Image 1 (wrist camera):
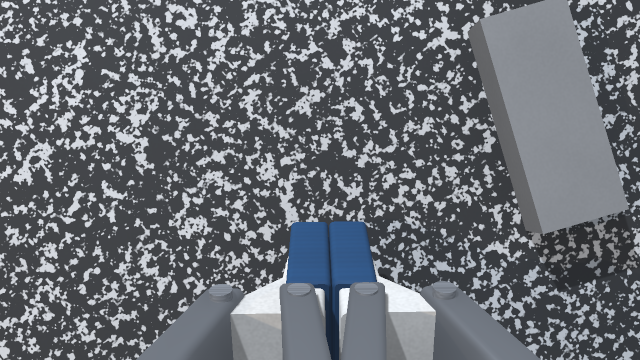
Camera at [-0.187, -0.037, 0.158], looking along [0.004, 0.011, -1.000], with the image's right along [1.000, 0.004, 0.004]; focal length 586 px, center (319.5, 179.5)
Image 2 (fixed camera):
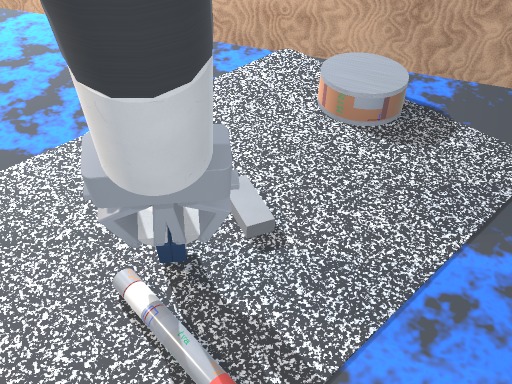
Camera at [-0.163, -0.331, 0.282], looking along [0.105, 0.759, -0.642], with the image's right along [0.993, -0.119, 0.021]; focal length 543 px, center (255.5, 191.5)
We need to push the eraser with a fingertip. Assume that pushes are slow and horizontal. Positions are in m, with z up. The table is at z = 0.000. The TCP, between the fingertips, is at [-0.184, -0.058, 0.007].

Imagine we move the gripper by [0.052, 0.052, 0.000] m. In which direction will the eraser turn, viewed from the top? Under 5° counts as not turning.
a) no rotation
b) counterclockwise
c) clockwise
c
